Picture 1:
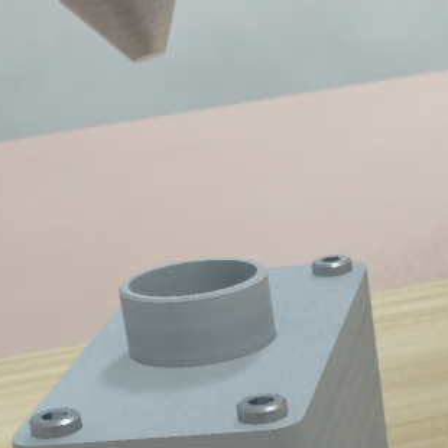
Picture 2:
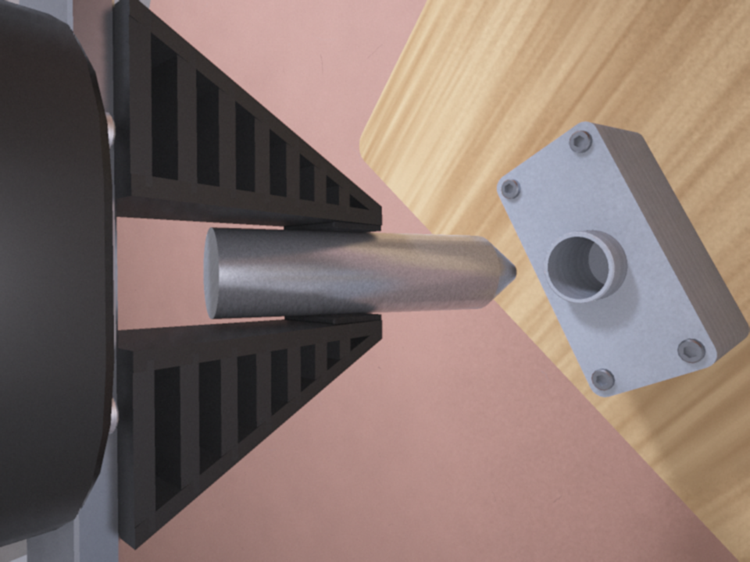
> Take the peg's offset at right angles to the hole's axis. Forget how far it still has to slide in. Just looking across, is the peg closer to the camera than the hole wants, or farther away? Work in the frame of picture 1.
farther away
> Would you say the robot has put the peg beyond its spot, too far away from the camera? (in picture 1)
Yes
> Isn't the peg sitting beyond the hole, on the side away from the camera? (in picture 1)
Yes
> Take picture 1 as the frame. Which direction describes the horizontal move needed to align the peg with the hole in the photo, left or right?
Right
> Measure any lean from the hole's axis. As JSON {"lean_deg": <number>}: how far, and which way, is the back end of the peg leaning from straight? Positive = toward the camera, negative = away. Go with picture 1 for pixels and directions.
{"lean_deg": -16}
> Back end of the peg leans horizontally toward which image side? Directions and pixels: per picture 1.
Left
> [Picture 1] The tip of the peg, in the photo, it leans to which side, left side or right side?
right
